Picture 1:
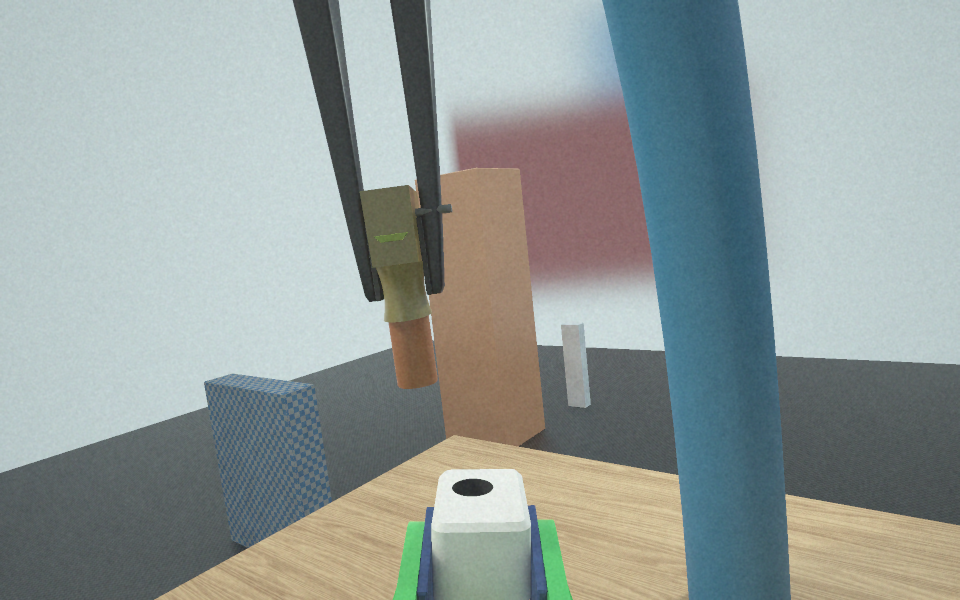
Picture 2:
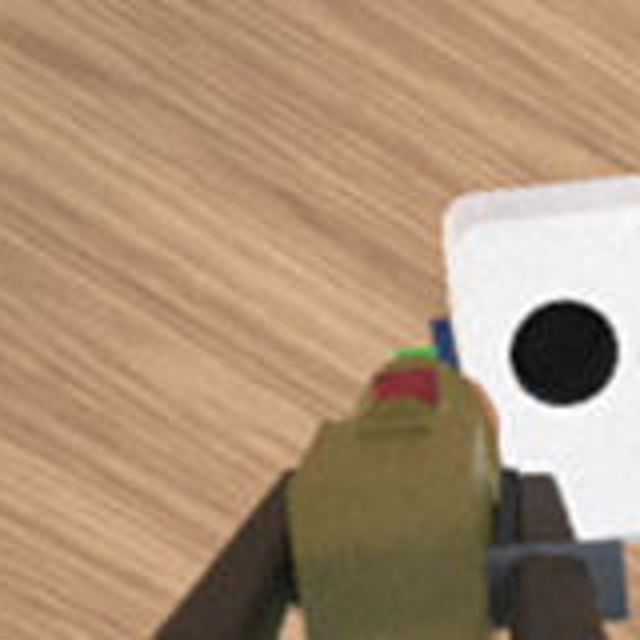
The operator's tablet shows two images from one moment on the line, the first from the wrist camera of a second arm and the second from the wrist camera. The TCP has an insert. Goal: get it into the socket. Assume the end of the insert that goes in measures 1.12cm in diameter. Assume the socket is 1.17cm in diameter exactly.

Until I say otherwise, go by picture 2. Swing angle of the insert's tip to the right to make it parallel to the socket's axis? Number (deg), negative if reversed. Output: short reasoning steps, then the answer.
Tip at (438, 427)
50 mm back along its center line: (399, 612)
If it were straight, that would be at (484, 614)
The difference has a component of 84.7 px to the left
At about 14.45 px/mm, that's 84.7 / 14.45 = 5.9 mm
Its rear end leans asin(5.9 / 50) = 7° that way, so its tip points to the right
=> -7
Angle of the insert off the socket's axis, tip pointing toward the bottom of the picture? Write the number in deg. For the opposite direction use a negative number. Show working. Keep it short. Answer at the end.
Tip at (438, 427)
50 mm back along its center line: (399, 612)
If it were straight, that would be at (484, 614)
The difference has a component of 2.5 px toward the top of the picture
At about 13.64 px/mm, that's 2.5 / 13.64 = 0.2 mm
Its rear end leans asin(0.2 / 50) = 0° that way
=> 0
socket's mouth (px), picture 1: (472, 487)
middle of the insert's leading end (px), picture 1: (418, 383)
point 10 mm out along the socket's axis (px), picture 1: (472, 452)
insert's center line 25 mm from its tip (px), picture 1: (405, 294)
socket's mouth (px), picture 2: (564, 353)
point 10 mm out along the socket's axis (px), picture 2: (576, 376)
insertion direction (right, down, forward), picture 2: [-0.10, -0.28, 0.95]
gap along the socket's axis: 29.5 mm
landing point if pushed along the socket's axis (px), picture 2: (420, 352)
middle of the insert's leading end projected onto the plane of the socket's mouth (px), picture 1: (420, 485)
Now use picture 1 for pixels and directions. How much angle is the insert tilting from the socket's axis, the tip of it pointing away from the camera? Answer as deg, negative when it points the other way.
-1
